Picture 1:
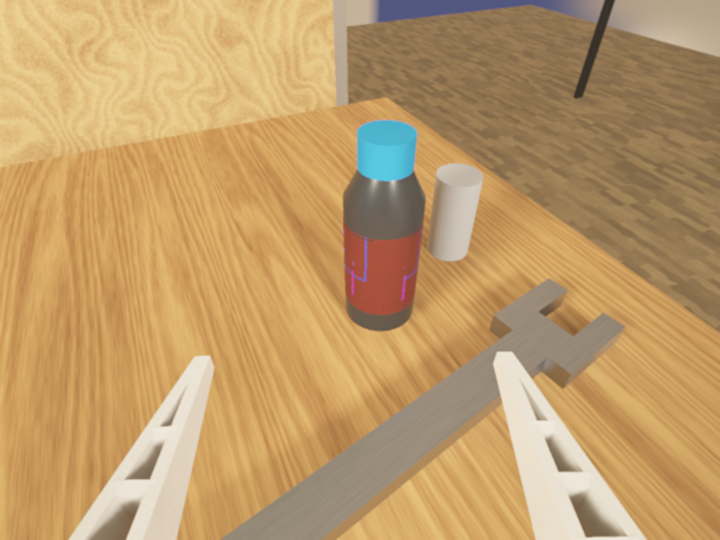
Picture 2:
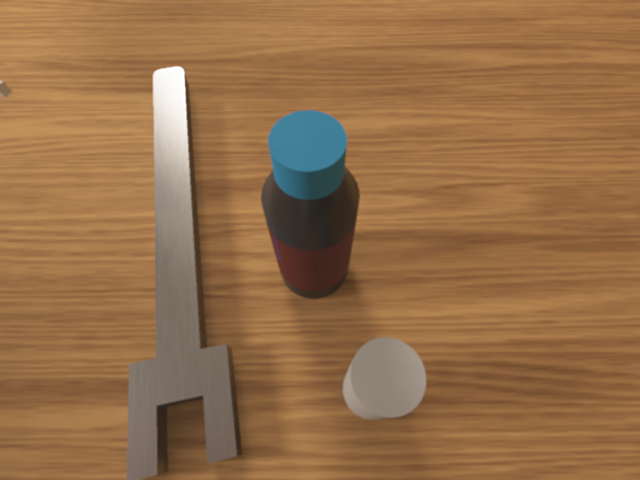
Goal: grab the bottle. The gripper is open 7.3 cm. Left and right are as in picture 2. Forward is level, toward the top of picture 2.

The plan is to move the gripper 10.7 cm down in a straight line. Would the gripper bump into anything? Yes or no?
Yes
